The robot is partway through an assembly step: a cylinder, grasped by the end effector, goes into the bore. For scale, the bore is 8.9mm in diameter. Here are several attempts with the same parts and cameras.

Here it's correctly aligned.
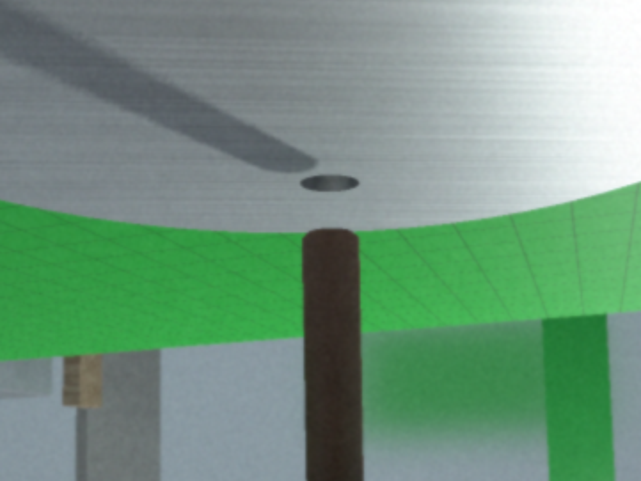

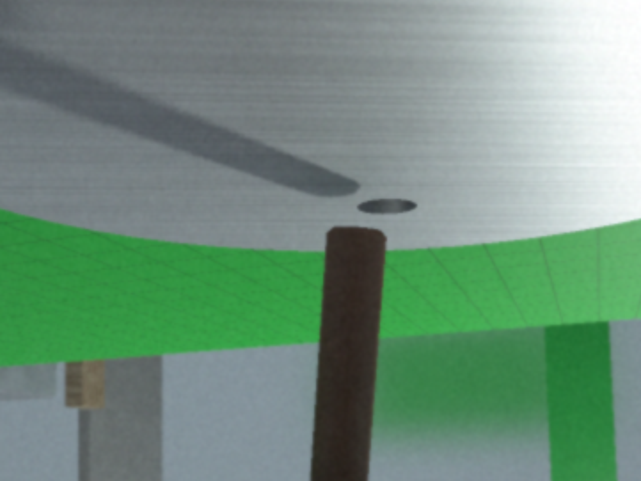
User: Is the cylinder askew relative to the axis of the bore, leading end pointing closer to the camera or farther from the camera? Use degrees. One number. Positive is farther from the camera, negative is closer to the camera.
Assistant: -7
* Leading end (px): (357, 229)
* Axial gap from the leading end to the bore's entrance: 4.3 mm

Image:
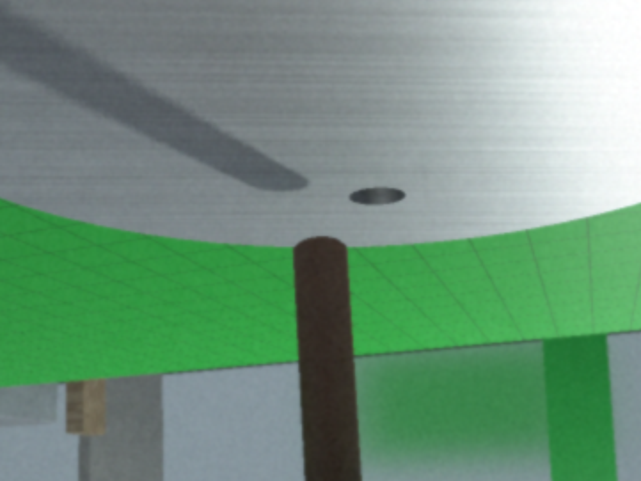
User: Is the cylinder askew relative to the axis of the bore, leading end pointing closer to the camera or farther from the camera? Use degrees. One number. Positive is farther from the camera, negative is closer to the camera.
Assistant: 6
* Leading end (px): (319, 244)
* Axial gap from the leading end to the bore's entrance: 6.8 mm

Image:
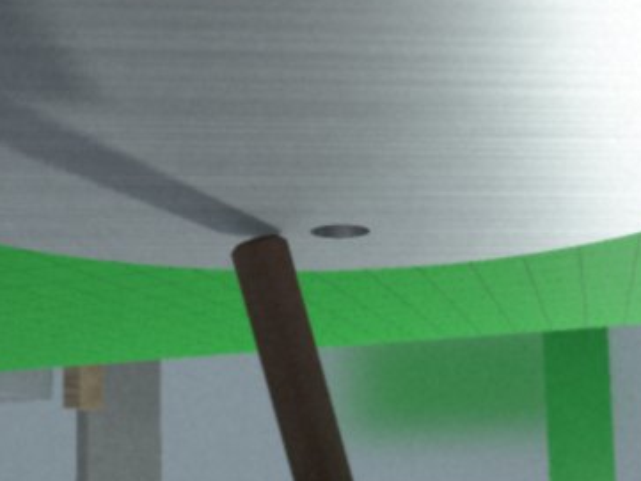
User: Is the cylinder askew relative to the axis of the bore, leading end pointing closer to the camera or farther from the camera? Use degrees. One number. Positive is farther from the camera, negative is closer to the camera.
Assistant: 0
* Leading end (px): (257, 242)
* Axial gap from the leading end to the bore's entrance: 1.3 mm

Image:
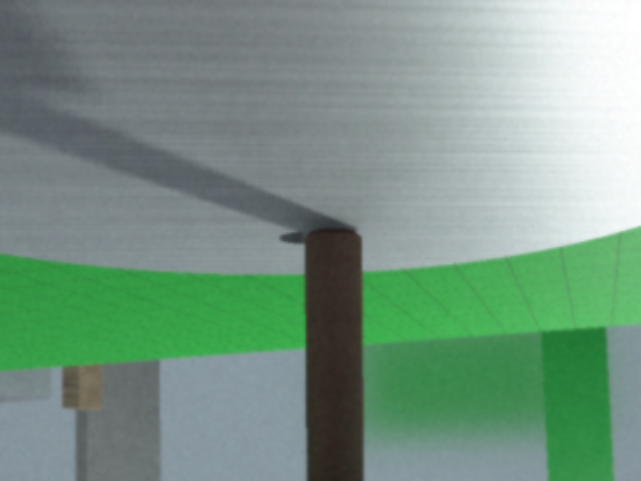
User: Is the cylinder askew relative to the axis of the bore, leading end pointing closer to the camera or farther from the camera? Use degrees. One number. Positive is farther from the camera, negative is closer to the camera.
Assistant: 0
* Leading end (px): (333, 233)
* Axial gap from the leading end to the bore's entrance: 0.2 mm

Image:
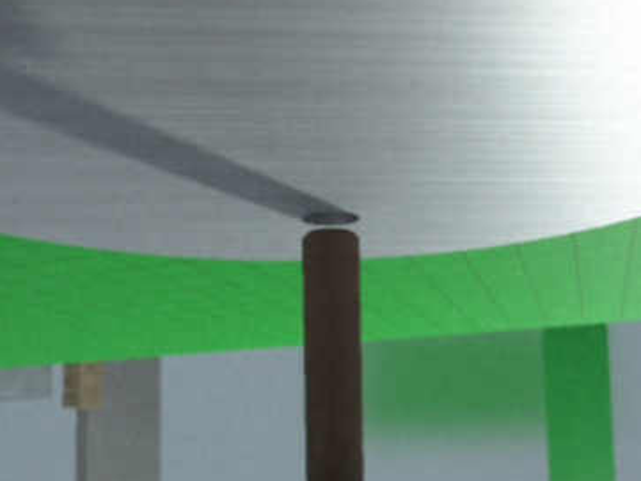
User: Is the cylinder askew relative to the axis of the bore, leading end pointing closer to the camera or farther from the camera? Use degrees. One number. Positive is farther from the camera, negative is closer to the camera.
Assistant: 0
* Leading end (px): (330, 233)
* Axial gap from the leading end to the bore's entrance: 2.2 mm

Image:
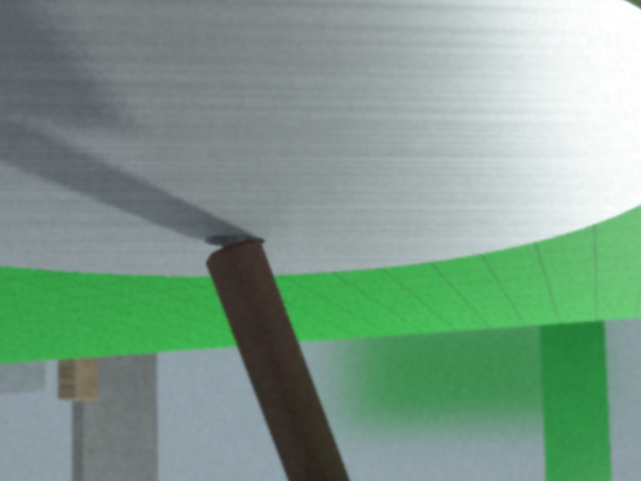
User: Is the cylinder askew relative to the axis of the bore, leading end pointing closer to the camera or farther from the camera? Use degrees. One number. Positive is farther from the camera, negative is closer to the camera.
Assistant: 0
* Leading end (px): (231, 248)
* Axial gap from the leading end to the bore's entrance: 1.3 mm

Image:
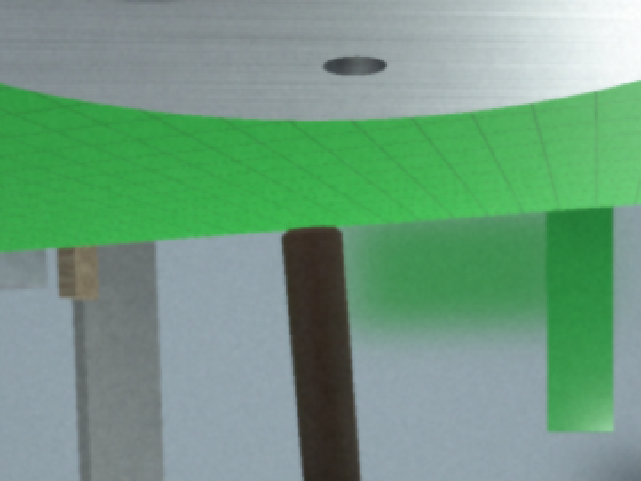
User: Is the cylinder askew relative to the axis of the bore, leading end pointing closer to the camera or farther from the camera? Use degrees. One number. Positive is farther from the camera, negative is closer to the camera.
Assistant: 0
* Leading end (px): (311, 228)
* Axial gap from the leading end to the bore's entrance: 21.6 mm
